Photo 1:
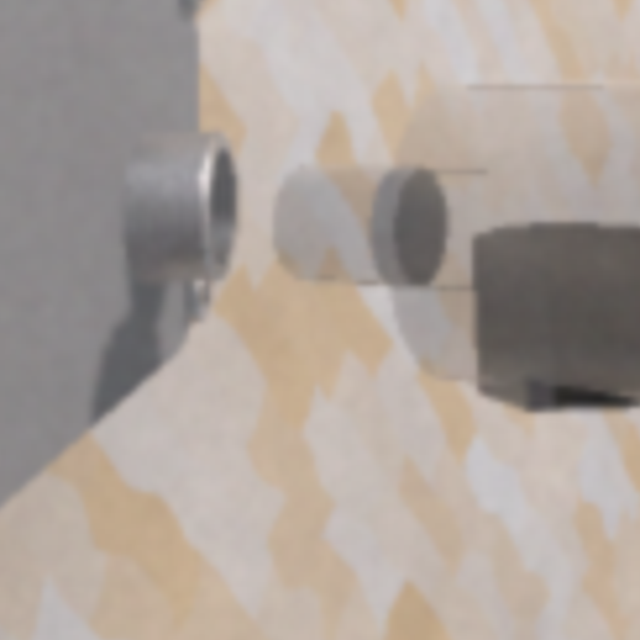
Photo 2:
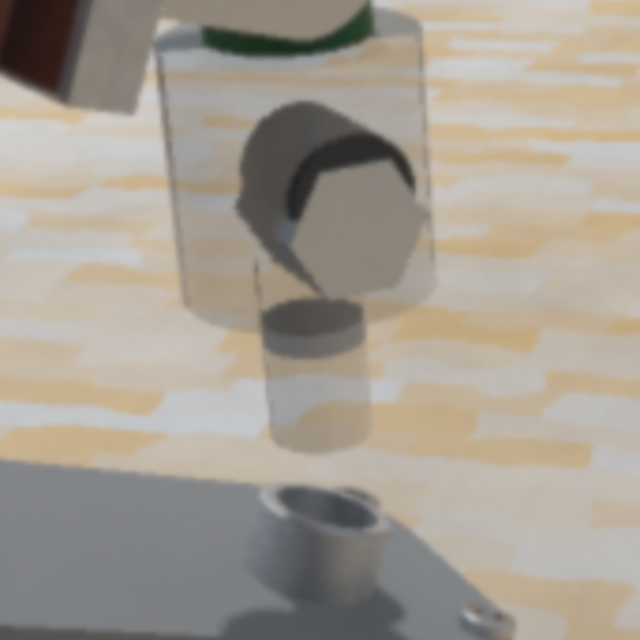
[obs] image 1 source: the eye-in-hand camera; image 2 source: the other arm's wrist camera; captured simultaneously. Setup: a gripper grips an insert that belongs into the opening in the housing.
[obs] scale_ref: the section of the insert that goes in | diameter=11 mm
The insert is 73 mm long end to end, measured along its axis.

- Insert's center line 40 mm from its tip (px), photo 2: (291, 70)
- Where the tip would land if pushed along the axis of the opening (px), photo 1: (214, 223)
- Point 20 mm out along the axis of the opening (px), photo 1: (416, 202)
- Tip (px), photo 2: (322, 433)
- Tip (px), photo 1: (300, 222)
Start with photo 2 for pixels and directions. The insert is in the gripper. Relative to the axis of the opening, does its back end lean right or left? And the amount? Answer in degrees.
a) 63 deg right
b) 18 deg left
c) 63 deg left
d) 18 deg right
b
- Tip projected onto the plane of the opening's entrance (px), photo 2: (300, 508)
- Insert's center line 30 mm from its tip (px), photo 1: (584, 234)
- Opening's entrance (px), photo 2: (327, 507)
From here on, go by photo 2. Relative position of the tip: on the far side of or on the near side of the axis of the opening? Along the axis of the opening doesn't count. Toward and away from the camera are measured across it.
Near side
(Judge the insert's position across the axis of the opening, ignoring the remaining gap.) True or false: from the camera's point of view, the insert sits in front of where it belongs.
True
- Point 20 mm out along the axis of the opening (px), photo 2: (376, 336)
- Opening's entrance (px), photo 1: (223, 205)
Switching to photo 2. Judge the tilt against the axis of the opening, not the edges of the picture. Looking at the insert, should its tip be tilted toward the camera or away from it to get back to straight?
toward
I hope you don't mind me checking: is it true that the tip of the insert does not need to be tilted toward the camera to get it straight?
No
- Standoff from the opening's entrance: 8.8 mm
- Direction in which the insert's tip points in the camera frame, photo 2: [0.03, 0.91, 0.41]
